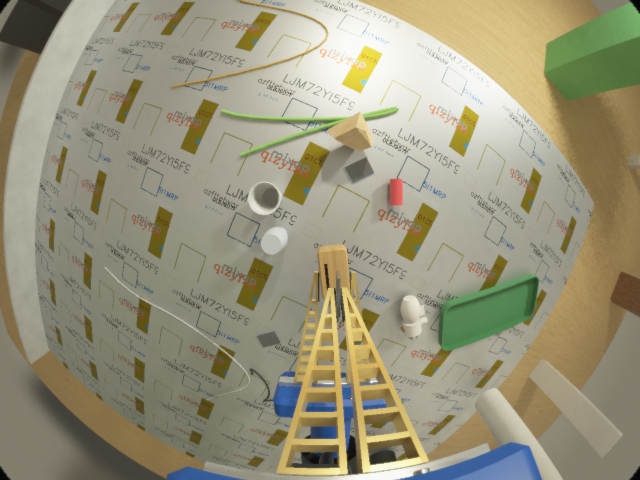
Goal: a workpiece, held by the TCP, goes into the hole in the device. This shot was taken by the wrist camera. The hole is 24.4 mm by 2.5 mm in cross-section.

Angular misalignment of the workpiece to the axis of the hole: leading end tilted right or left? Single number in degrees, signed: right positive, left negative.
+2
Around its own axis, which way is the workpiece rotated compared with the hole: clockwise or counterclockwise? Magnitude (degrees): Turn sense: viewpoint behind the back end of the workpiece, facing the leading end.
Clockwise, 6°
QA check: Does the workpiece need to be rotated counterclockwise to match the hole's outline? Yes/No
Yes
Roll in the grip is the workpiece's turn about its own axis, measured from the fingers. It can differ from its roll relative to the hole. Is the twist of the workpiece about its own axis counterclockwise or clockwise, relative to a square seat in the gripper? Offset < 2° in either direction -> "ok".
ok
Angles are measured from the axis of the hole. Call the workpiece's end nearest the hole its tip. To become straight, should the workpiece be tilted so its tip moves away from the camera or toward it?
It should be tilted so its tip moves toward the camera.
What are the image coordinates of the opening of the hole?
(327, 278)
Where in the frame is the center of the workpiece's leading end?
(337, 286)
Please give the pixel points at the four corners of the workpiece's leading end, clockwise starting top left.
(336, 270), (339, 270), (338, 302), (336, 302)
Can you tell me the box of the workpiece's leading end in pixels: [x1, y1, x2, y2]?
[336, 270, 339, 302]
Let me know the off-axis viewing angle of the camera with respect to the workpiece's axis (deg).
12°
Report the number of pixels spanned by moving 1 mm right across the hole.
1.2
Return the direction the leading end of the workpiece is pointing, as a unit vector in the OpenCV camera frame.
[0.05, -0.02, 1.00]
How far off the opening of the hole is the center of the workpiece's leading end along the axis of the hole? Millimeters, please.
Unclear at this size: about 5 to 25 mm. A closer look would settle it.
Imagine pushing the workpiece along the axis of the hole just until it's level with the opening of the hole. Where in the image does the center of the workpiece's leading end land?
(335, 277)
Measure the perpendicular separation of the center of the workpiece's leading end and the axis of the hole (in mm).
6.9 mm
